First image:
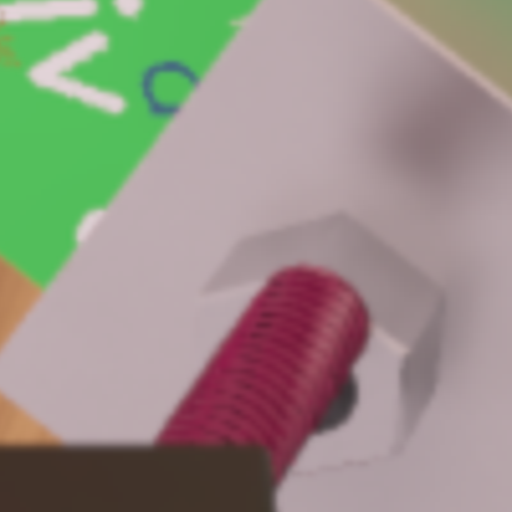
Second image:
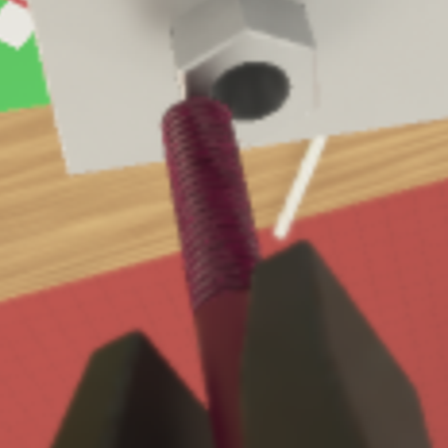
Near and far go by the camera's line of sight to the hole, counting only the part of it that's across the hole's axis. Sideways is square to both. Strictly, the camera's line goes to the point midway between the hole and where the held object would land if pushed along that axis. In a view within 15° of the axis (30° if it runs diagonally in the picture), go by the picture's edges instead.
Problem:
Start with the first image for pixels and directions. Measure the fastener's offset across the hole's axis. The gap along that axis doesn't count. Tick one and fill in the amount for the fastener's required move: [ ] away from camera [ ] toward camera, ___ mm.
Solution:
Away from camera, 7 mm
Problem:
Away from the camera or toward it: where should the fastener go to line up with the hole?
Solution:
Away from it
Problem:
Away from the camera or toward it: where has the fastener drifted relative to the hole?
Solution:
Toward it
